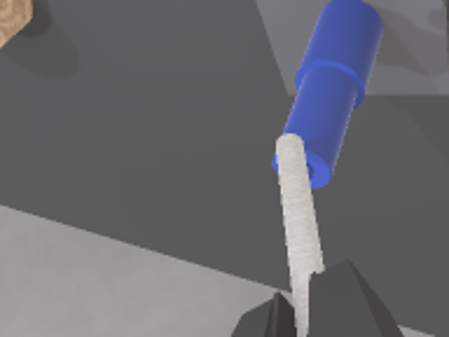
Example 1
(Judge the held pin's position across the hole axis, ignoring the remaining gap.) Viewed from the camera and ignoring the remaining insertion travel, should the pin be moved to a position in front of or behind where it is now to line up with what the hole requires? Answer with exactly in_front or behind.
behind
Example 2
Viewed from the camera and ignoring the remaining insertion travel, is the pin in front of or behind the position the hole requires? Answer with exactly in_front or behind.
in_front
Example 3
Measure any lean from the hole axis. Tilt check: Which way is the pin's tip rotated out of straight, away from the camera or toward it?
The tip is rotated 18° away from the camera.
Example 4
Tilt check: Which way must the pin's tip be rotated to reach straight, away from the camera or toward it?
The tip must be rotated 18° toward the camera.
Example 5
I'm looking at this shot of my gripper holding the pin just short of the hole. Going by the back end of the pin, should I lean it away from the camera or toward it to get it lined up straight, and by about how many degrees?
Away from the camera, 18°
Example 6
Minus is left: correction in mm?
4.5 mm
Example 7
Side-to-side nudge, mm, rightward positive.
4.5 mm
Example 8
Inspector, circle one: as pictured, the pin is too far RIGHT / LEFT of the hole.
Left
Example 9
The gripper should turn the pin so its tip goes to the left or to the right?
So the tip goes to the right.
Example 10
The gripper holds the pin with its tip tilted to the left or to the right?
The tip is tilted to the left.
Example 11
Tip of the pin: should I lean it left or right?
Right.
